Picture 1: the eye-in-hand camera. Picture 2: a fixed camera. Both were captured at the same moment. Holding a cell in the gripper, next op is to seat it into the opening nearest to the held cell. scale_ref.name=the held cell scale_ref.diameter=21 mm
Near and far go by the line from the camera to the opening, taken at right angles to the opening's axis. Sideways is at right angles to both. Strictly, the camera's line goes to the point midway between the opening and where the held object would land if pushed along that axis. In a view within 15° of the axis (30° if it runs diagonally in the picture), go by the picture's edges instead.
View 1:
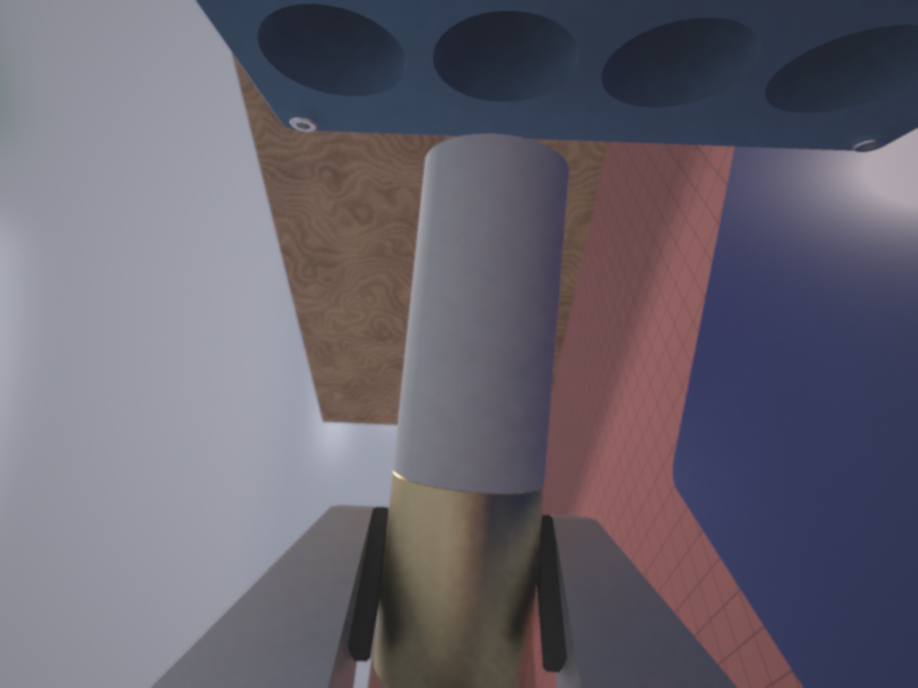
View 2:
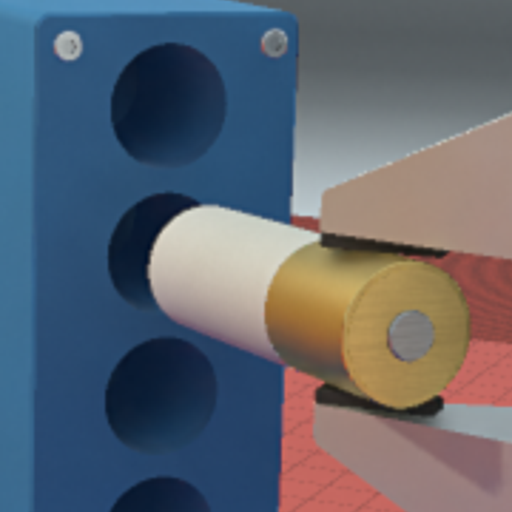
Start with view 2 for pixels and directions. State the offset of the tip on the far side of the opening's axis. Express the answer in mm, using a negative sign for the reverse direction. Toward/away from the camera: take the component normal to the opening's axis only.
0
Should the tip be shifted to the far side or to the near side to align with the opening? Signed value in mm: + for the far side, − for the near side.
0
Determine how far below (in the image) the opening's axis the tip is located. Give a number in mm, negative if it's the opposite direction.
-1
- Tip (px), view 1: (496, 166)
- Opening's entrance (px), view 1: (504, 62)
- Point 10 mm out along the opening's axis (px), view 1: (502, 126)
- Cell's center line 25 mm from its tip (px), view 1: (481, 334)
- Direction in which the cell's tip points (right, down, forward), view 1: [0.09, -0.99, 0.09]
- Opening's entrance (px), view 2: (165, 254)
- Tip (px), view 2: (205, 267)
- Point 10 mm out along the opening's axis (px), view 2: (187, 264)
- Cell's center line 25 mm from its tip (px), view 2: (269, 288)
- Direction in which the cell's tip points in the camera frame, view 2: [-0.40, -0.20, 0.90]
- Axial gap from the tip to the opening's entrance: 16 mm
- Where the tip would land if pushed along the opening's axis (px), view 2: (168, 249)
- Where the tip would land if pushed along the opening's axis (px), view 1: (500, 60)
